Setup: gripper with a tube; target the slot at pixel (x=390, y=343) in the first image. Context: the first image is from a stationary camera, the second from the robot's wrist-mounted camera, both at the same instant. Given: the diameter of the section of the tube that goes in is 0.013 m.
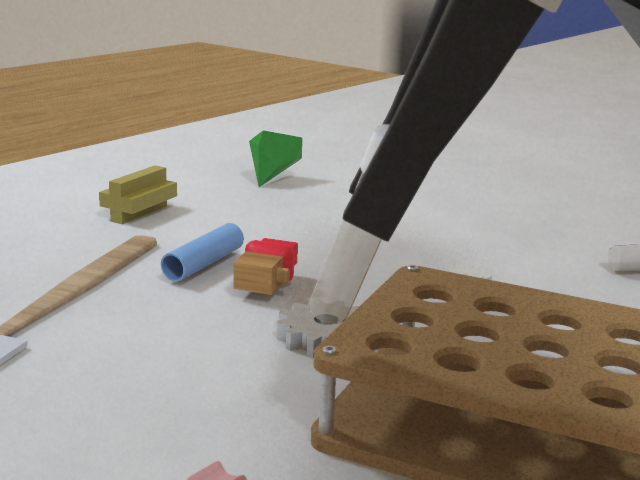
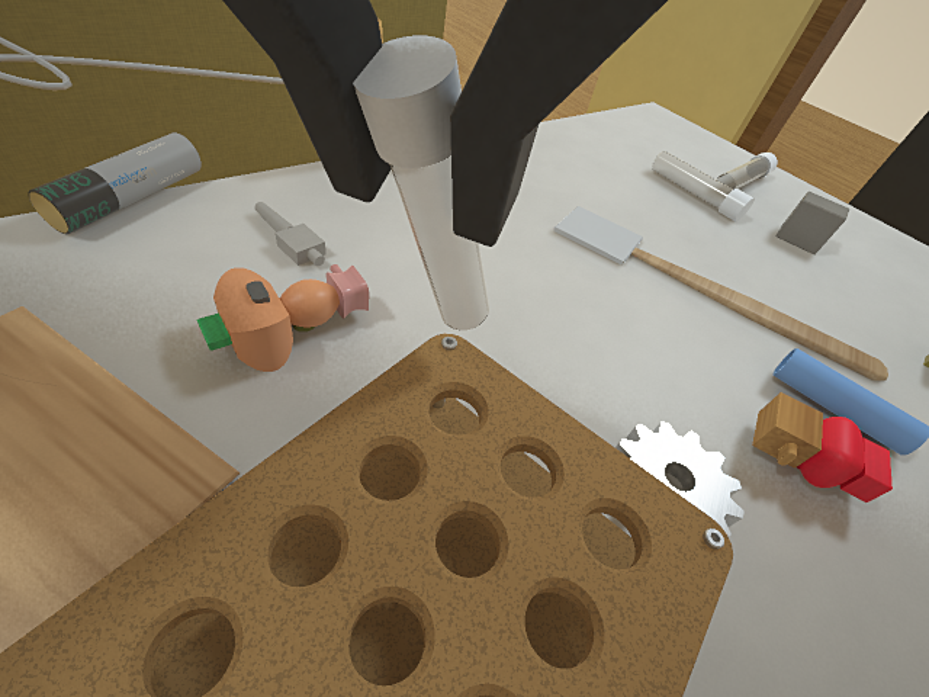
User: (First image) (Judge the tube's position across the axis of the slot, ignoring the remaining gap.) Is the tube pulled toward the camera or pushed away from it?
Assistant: pulled
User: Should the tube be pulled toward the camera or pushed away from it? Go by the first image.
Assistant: pushed
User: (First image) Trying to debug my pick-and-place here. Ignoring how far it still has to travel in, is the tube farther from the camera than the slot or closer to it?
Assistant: Closer
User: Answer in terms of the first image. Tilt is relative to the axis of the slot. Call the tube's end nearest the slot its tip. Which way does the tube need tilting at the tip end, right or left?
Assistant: Right
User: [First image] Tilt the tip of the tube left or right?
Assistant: Right
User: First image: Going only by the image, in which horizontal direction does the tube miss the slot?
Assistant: Leftward
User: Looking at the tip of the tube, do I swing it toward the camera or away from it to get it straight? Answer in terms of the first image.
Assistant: Toward
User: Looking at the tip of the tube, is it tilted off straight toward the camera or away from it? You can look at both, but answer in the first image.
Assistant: Away
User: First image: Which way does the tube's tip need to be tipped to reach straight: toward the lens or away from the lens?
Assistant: Toward the lens, by 12.7°.
